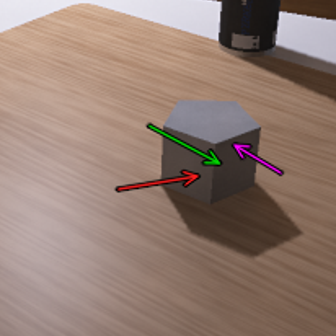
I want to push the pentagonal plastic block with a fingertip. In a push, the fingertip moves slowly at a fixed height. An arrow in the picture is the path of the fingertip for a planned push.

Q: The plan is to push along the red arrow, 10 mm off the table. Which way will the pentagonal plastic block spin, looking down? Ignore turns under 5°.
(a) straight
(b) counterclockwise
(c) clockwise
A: b
